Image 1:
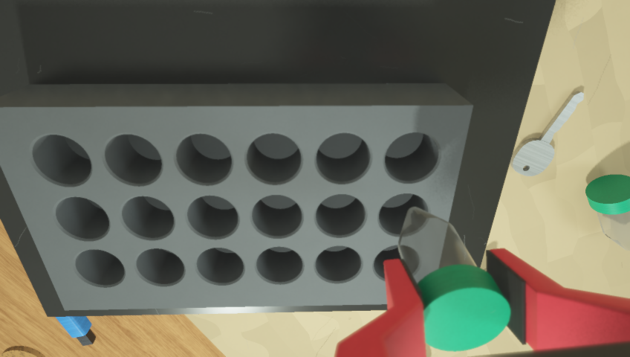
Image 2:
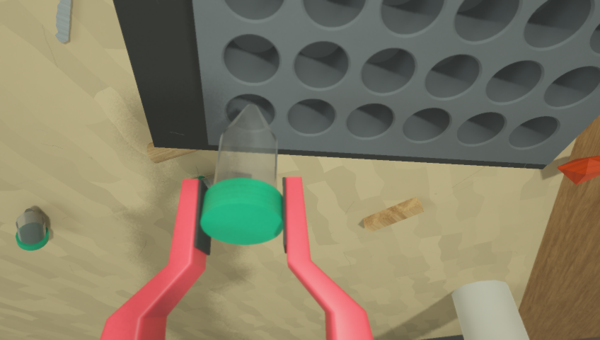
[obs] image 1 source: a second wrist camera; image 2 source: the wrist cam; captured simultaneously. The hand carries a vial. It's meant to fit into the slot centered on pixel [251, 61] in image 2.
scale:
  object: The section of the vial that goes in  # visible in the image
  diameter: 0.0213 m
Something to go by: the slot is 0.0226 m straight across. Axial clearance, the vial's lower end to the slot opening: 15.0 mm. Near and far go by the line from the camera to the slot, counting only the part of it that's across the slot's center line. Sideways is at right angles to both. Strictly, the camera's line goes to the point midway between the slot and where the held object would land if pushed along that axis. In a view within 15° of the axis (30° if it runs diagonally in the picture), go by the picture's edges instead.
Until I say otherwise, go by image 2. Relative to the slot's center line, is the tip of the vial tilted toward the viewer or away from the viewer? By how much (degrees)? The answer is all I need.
0 deg
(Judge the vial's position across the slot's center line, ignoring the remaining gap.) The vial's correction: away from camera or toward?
Toward the camera.
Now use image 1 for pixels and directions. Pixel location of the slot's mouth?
(403, 215)
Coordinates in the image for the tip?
(413, 212)
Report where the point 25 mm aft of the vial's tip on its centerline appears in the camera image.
(432, 253)
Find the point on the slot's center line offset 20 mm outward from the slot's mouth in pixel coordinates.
(415, 243)
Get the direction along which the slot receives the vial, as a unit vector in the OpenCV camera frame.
[-0.03, -0.48, 0.88]
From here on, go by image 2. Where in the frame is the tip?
(251, 109)
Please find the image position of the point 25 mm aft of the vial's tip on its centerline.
(248, 155)
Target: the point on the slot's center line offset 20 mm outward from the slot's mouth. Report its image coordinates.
(248, 93)
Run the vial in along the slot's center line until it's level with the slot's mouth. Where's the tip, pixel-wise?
(253, 85)
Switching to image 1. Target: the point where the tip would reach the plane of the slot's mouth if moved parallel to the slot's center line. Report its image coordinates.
(404, 193)
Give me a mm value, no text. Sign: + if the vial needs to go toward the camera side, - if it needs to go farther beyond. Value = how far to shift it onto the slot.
-11
